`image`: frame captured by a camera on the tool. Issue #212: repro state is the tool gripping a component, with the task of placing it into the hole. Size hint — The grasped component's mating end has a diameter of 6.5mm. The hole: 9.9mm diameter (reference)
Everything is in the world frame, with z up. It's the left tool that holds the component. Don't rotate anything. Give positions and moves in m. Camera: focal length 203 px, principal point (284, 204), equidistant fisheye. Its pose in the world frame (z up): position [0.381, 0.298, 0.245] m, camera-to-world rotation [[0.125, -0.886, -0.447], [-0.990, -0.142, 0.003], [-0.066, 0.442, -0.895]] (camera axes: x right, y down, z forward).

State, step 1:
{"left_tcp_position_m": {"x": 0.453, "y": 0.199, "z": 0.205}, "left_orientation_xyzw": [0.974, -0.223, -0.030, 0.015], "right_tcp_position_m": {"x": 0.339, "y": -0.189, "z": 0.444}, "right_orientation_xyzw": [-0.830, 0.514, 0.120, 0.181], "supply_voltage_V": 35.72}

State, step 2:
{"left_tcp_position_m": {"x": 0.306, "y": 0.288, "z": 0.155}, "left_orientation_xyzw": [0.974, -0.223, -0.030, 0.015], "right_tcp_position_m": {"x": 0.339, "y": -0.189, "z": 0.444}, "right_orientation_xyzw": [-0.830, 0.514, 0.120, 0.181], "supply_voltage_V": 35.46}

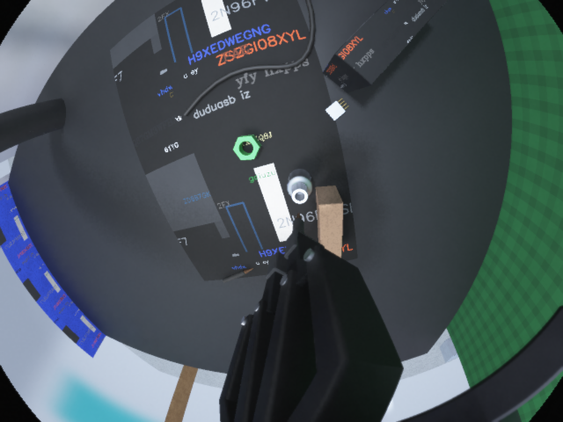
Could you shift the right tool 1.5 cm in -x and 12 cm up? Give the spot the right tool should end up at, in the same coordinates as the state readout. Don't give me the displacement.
{"x": 0.324, "y": -0.189, "z": 0.564}

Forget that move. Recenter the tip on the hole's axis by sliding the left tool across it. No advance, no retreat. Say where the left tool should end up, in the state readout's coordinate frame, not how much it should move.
{"x": 0.308, "y": 0.287, "z": 0.155}

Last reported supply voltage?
35.46 V
